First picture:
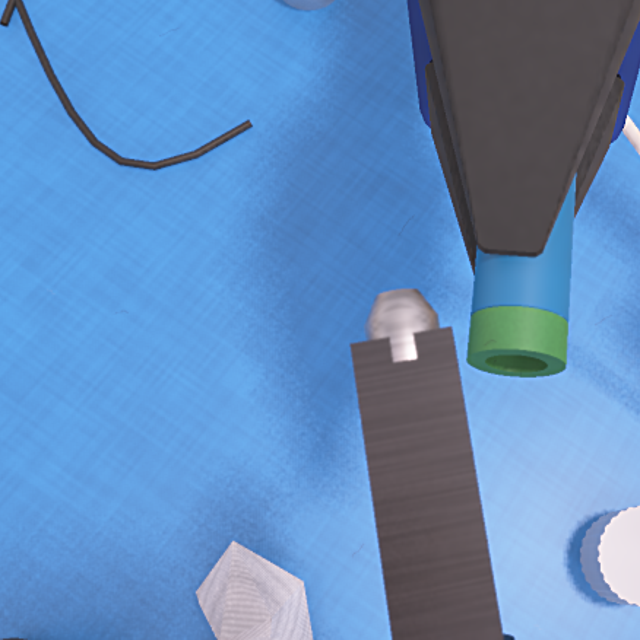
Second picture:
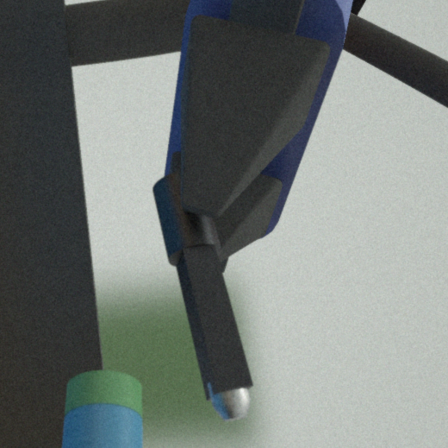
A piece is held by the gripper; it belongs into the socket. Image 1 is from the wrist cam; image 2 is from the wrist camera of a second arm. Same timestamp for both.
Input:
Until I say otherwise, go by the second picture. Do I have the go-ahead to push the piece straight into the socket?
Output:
No. Tilt the piece's tail end 8 degrees right and 16 degrees away from the camera, pivoting on its tip. Move the piece 28 mm left and 20 mm towards the camera. Then slide it straight in.
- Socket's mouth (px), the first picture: (516, 363)
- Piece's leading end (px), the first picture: (397, 293)
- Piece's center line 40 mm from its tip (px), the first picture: (449, 636)
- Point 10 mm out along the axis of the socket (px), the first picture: (511, 428)
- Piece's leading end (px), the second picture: (235, 419)
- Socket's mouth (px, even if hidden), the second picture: (104, 388)
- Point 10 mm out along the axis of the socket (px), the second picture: (105, 345)
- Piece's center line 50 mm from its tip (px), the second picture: (187, 228)
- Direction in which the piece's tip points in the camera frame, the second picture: [0.16, 0.87, -0.48]
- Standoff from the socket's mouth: 1 mm
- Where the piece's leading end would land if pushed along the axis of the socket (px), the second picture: (236, 423)
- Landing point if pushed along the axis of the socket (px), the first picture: (398, 286)
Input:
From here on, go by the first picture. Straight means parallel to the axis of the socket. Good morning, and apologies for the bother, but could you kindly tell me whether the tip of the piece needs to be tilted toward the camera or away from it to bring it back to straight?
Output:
Away
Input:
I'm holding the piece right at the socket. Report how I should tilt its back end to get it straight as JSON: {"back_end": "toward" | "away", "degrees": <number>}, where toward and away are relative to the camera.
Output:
{"back_end": "toward", "degrees": 10}
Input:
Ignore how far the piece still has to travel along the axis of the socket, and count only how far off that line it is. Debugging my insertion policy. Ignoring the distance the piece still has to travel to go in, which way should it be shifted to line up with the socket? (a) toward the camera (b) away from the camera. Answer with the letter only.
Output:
b
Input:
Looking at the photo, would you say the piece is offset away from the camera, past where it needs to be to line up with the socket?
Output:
No
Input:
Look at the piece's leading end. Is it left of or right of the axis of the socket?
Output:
Left
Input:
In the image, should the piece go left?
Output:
No
